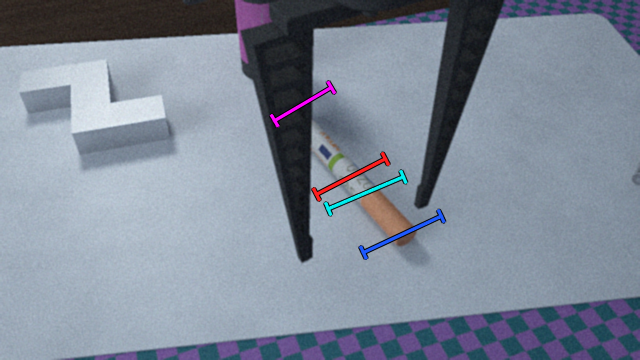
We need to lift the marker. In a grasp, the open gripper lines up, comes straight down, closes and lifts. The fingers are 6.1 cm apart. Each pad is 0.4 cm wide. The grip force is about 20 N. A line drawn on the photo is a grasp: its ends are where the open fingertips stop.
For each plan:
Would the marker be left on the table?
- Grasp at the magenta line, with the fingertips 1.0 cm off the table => Yes.
